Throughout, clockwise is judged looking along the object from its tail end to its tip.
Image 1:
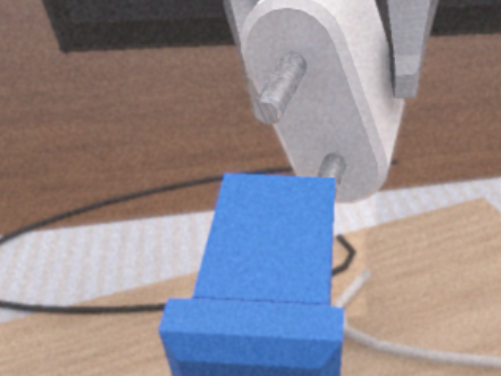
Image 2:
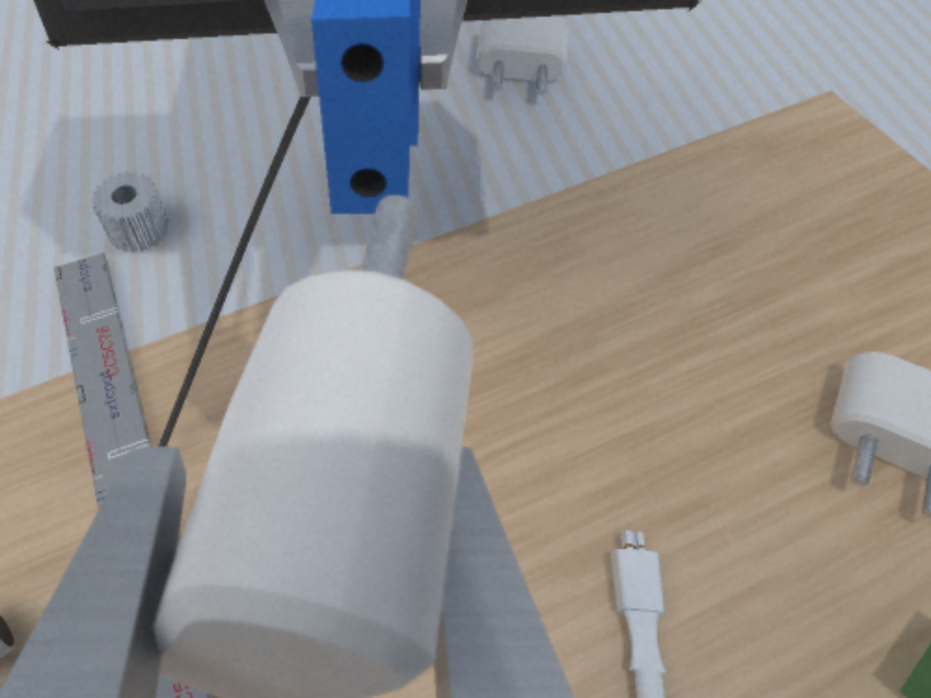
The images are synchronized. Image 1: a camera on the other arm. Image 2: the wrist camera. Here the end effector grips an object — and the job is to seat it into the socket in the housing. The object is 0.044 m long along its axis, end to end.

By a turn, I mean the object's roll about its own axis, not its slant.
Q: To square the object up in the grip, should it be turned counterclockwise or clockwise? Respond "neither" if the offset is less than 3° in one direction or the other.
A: Counterclockwise
